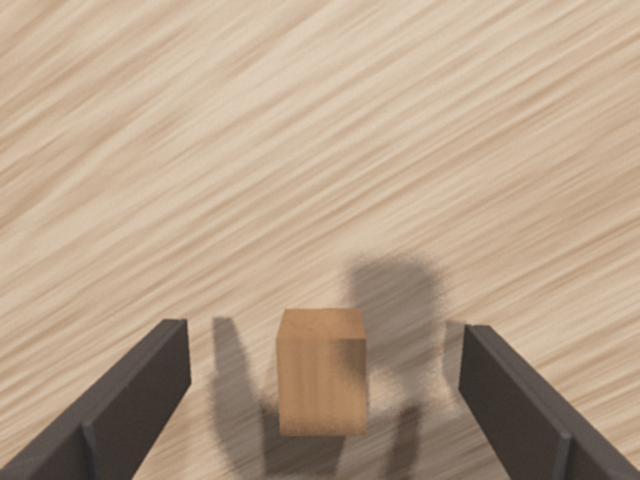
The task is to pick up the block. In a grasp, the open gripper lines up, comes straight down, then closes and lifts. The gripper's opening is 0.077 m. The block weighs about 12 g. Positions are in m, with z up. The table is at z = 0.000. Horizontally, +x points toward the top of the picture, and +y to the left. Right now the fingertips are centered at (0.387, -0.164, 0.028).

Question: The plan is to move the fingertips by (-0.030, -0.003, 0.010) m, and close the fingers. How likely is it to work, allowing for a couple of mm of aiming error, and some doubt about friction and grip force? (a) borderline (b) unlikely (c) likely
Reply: b

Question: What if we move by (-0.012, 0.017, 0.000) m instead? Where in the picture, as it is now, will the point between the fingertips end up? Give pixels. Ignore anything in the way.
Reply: (264, 391)

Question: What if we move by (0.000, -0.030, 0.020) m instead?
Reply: (455, 401)

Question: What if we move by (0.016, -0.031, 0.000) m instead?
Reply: (437, 303)
